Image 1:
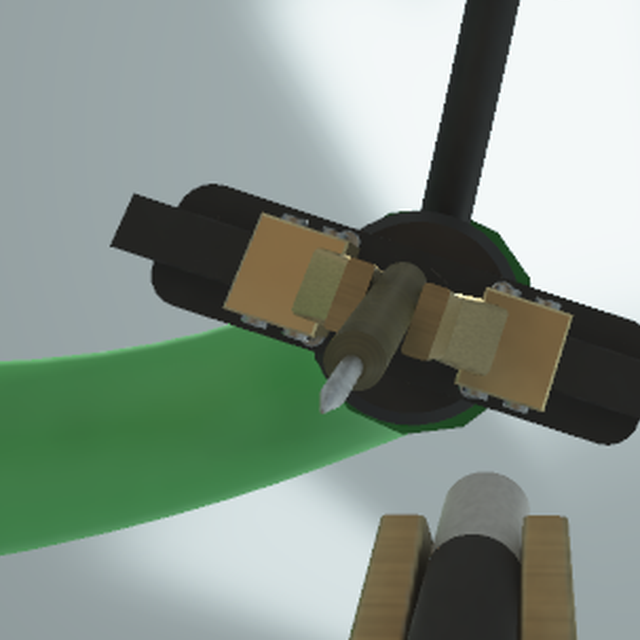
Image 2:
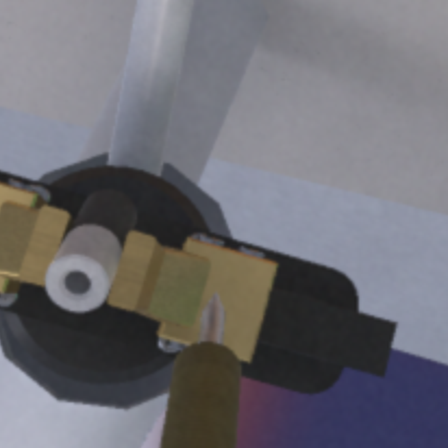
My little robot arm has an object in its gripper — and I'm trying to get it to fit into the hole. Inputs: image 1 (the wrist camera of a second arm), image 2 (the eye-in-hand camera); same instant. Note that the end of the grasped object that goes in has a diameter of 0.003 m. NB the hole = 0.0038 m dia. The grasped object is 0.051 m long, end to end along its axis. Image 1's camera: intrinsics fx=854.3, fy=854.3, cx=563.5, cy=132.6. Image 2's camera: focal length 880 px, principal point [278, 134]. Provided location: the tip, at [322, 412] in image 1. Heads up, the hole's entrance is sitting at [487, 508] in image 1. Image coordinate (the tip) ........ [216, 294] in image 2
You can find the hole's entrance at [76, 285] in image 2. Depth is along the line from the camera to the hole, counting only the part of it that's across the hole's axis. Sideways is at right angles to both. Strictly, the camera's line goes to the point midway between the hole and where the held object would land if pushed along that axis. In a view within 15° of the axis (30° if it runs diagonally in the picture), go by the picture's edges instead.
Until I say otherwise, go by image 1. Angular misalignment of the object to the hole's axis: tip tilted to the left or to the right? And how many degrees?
0°
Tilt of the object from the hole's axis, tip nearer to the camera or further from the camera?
Nearer
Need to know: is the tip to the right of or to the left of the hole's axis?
Left
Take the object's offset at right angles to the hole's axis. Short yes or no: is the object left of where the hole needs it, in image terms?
Yes
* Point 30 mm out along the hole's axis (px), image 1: [512, 373]
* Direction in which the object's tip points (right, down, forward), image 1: [0.01, 0.10, -0.99]
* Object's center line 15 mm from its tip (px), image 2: [207, 368]
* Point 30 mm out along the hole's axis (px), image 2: [13, 420]
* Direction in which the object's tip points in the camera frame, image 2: [0.00, -0.42, 0.91]
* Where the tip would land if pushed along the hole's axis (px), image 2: [219, 274]
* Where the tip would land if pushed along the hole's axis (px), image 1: [305, 439]
